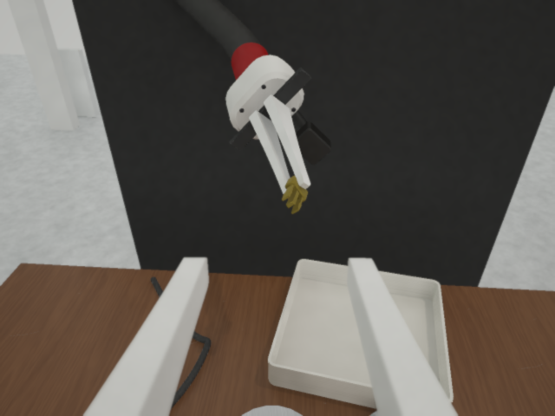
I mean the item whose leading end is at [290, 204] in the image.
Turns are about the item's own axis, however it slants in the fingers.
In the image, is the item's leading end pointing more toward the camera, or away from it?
toward
